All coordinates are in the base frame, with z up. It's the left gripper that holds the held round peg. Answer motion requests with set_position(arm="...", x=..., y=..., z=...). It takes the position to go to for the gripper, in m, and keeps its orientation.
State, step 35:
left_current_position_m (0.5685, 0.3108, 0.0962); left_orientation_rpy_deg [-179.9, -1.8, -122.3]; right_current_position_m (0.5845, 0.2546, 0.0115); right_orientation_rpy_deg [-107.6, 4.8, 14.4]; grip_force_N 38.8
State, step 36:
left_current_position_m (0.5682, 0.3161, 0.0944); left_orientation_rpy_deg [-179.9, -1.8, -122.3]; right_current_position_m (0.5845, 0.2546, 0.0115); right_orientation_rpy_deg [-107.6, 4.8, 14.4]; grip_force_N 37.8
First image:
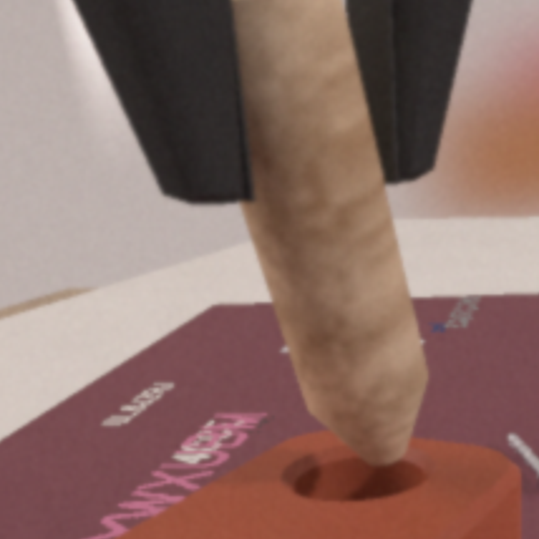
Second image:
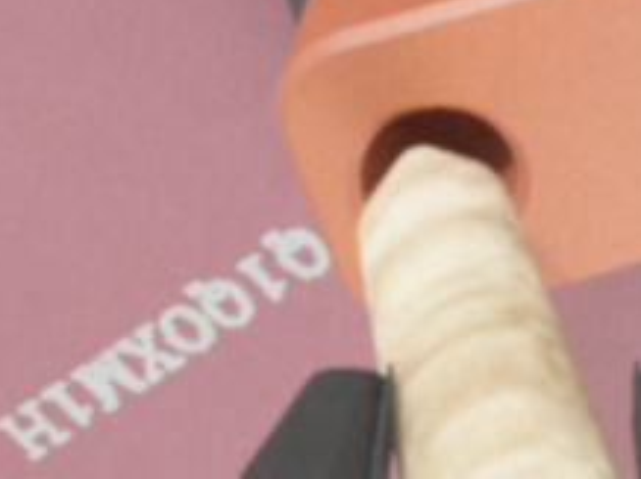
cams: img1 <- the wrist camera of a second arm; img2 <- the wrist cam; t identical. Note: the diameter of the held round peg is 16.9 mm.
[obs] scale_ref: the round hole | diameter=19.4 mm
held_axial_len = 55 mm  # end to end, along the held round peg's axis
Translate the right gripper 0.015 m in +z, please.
set_position(arm="right", x=0.5845, y=0.2546, z=0.0265)
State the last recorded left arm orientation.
[-179.9, -1.8, -122.3]
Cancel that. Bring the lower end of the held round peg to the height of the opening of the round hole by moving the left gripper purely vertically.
set_position(arm="left", x=0.5682, y=0.3161, z=0.0916)
